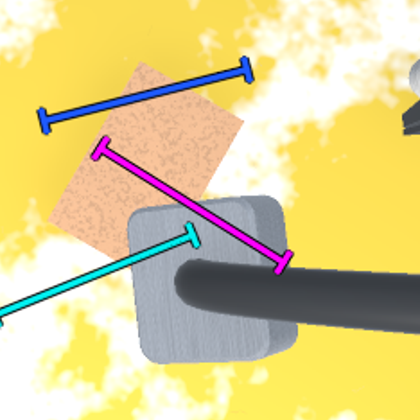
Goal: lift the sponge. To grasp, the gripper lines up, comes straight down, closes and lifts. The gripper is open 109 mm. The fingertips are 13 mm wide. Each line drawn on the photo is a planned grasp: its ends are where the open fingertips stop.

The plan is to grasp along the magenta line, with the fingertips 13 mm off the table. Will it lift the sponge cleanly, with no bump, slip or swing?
No.
